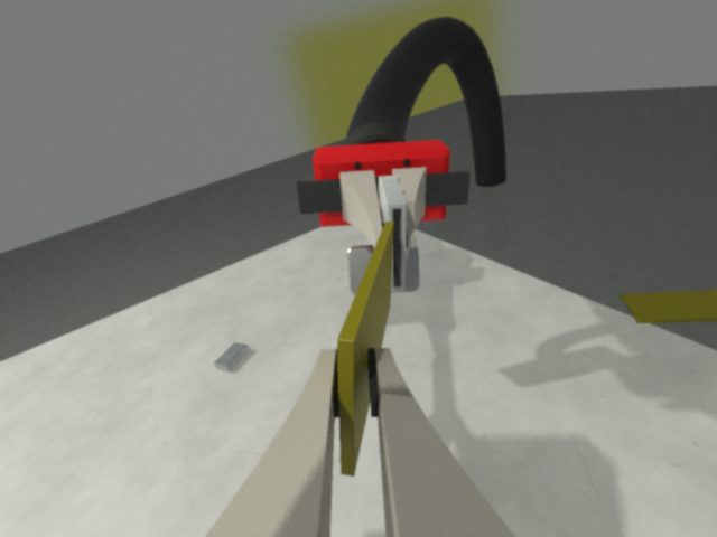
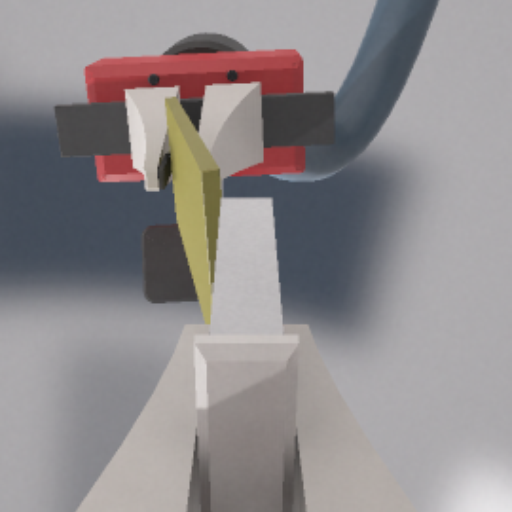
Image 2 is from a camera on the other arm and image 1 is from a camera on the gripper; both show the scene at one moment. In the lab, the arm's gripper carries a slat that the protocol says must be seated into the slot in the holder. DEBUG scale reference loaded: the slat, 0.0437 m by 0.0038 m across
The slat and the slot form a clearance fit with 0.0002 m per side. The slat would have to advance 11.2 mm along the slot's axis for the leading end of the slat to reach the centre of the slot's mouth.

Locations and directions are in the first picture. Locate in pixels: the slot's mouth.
[397, 250]
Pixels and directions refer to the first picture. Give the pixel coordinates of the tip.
[388, 265]
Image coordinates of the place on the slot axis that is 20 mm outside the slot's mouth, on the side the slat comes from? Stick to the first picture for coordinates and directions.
[402, 269]
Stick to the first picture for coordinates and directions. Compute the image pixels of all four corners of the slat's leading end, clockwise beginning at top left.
[385, 221], [393, 221], [390, 305], [382, 304]
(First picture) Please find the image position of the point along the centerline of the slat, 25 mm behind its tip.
[381, 287]
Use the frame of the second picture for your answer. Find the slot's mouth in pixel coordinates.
[246, 313]
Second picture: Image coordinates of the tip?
[218, 272]
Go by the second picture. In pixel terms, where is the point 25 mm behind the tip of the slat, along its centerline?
[202, 230]
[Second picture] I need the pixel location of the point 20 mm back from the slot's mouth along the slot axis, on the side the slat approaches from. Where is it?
[246, 259]
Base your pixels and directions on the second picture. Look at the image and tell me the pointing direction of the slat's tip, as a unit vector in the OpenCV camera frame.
[0.19, 0.28, -0.94]
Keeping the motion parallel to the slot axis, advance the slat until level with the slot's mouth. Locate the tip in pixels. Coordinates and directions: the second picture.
[216, 303]
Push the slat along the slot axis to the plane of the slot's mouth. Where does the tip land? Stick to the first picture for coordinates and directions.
[386, 254]
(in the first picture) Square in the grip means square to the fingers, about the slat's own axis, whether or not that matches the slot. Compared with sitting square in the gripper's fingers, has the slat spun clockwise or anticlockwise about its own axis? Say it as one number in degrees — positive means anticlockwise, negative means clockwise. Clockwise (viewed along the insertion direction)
-1
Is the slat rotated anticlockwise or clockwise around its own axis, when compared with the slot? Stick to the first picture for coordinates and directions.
clockwise
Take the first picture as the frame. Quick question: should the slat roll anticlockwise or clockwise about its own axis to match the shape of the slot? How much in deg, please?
3° anticlockwise
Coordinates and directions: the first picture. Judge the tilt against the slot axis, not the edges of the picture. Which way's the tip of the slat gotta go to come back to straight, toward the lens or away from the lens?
Toward
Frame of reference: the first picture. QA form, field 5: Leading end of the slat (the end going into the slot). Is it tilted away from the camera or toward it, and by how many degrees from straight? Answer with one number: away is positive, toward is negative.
9°
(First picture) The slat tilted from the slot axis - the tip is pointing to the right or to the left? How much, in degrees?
10° right
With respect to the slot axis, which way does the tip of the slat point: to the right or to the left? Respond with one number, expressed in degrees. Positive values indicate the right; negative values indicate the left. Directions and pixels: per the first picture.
10
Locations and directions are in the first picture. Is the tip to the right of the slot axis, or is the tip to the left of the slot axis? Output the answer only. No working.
left
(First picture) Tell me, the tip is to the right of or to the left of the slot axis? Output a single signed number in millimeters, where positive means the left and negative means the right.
6.0
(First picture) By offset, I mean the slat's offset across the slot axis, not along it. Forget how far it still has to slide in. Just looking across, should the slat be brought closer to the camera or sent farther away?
closer
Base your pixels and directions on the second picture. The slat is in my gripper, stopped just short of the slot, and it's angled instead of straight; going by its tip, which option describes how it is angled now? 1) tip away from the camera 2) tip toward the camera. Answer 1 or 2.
2
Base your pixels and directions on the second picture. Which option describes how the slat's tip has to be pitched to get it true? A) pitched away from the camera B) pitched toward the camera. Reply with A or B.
A
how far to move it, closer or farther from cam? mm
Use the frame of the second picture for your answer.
farther, 1.9 mm
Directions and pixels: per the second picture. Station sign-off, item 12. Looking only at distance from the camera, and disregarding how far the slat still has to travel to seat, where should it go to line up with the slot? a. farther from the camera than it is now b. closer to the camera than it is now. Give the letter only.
a
